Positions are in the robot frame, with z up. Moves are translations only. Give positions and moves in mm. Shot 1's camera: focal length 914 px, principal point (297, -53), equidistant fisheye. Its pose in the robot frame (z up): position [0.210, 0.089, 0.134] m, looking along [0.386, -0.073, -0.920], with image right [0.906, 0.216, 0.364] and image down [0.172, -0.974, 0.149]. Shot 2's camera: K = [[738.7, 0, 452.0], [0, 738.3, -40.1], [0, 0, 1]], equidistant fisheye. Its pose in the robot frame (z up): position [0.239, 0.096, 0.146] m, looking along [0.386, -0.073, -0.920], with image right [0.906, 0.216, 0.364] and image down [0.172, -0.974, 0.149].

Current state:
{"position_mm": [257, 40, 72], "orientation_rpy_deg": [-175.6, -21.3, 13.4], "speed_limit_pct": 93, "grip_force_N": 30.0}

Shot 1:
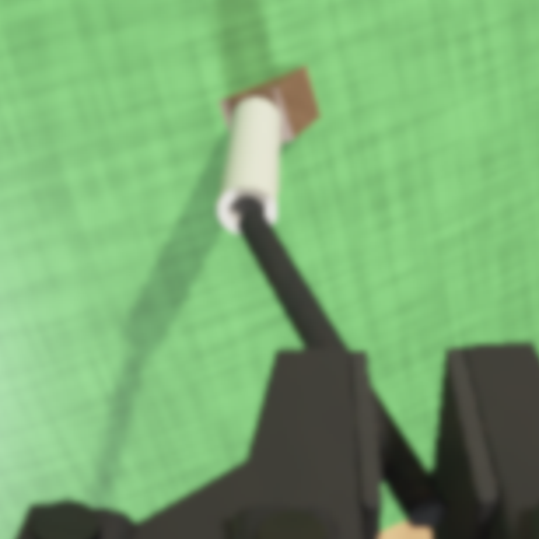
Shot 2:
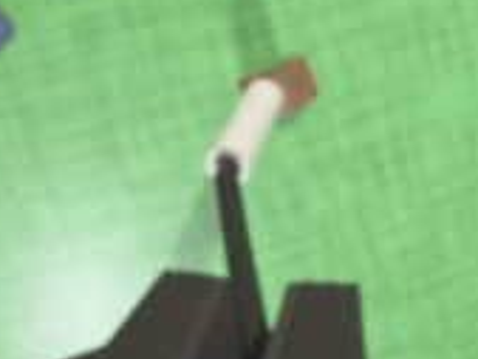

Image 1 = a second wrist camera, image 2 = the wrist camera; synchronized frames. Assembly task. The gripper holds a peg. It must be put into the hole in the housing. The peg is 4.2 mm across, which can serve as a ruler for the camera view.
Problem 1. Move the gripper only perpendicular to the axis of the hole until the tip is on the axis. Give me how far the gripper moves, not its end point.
[-1, 0, 0]

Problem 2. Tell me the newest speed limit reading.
93%

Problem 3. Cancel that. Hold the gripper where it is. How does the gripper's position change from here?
[0, 0, 0]
